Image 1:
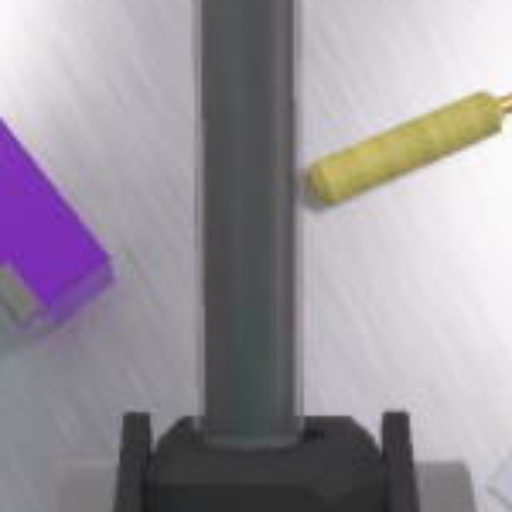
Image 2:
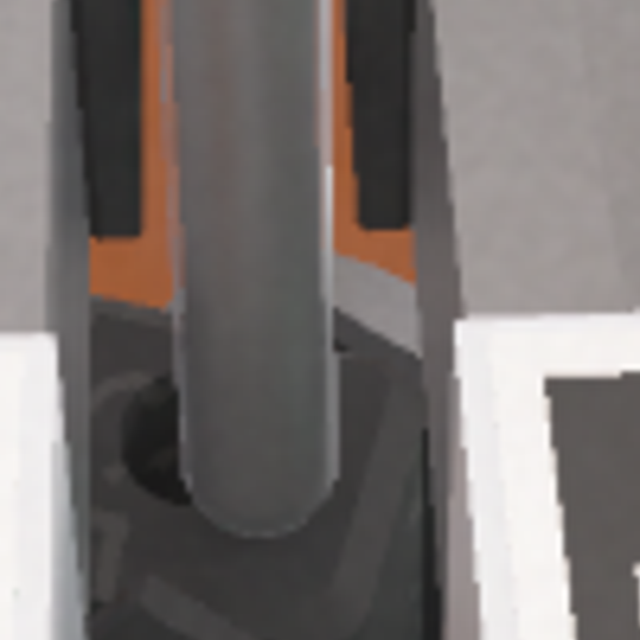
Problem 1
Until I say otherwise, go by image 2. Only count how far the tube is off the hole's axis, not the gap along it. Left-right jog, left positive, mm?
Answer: 3.3 mm
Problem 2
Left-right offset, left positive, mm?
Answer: -3.3 mm
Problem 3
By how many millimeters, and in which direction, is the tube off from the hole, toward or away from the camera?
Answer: 2.9 mm toward the camera
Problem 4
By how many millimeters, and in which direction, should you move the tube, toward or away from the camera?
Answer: 2.9 mm away from the camera
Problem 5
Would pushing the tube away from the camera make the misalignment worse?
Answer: No
